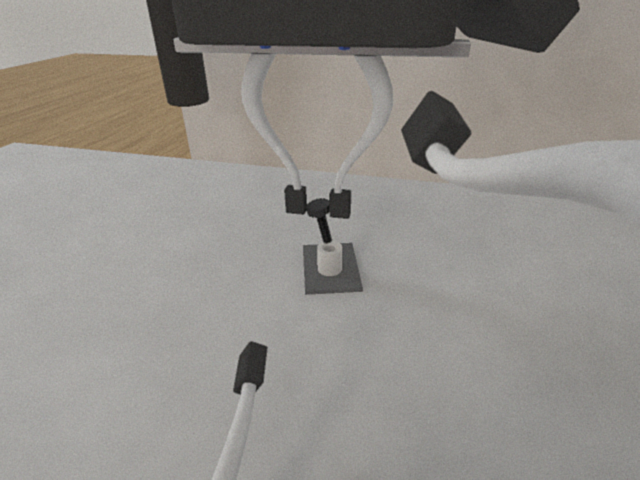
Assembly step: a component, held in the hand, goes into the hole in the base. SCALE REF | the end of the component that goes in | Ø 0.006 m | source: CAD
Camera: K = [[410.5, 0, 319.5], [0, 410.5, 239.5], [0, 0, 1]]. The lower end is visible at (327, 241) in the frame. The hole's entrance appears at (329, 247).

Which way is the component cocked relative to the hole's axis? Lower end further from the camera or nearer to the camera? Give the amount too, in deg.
Further, 2°
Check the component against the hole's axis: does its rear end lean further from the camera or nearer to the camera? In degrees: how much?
Nearer, 2°
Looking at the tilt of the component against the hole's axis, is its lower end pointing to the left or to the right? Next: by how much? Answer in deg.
Right, 12°
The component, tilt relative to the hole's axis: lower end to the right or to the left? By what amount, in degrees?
Right, 12°
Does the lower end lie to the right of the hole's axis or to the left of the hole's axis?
Left
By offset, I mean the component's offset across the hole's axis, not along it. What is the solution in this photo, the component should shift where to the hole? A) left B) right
B
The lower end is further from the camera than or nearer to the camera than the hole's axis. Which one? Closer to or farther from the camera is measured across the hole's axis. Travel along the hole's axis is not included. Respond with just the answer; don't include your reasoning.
Further
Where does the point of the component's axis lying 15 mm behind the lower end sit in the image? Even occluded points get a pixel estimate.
(322, 220)
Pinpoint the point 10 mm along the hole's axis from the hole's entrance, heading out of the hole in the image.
(329, 233)
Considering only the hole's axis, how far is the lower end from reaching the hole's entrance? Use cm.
0.3 cm
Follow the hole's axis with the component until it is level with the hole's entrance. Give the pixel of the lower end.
(327, 245)
